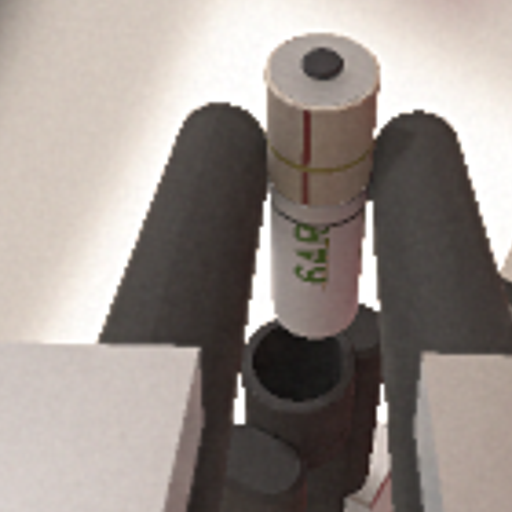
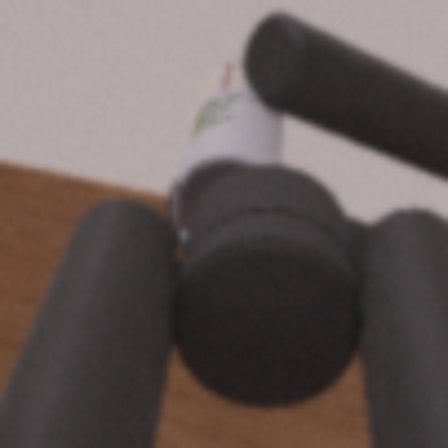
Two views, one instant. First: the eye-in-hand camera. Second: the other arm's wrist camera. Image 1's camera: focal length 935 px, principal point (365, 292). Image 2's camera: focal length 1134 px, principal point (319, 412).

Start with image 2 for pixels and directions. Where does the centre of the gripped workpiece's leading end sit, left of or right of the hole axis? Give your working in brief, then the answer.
Tip at (227, 210), hole at (269, 242)
Gap along the axis ≈ 10.4 mm
Pushed straight in, it lands at (223, 240)
Its miss has a component of 45.8 px left
Scale that way ≈ 8.31 px/mm
Offset = 45.8 / 8.31 = 5.5 mm
Final answer: left
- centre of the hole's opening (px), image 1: (298, 360)
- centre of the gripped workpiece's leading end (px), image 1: (315, 302)
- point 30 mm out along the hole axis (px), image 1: (299, 253)
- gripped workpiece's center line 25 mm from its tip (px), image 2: (234, 150)
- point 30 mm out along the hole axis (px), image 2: (271, 164)
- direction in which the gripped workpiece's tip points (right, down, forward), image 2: [0.03, 0.51, -0.86]
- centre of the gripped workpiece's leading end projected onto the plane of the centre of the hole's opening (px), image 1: (313, 336)
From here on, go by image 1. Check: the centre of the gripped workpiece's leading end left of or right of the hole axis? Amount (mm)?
2.5 mm right
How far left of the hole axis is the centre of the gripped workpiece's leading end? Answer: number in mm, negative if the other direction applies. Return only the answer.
-2.5
